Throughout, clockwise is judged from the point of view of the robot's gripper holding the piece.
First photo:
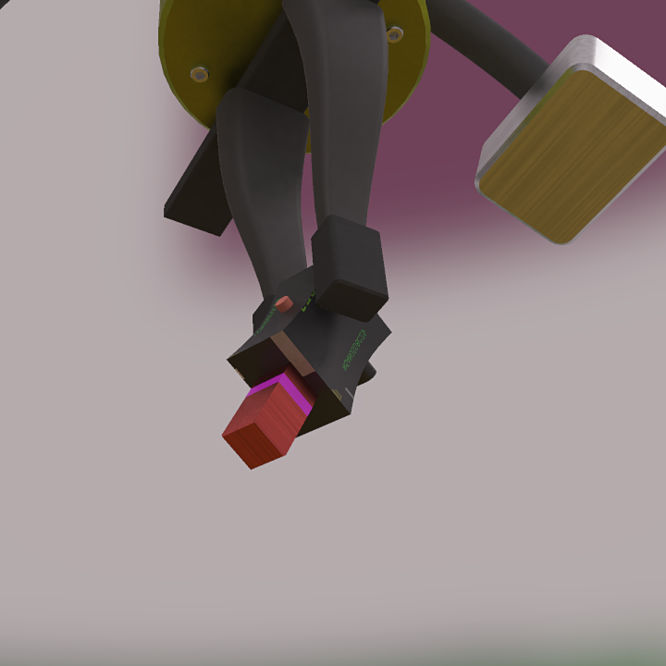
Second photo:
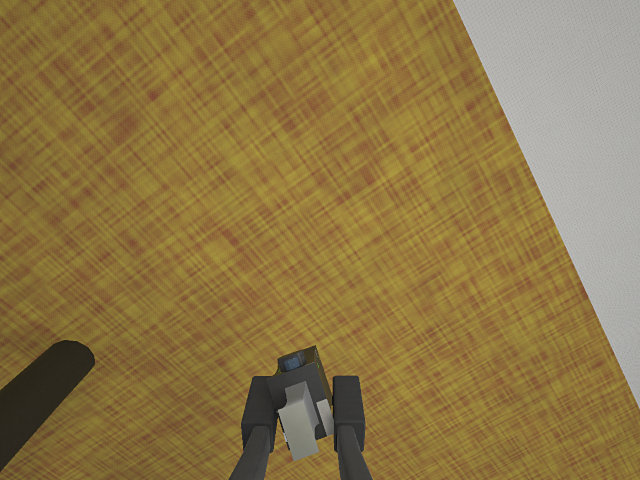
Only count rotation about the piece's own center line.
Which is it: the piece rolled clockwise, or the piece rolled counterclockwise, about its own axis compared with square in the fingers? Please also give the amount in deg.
19° counterclockwise
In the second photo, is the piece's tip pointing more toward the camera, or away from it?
Away
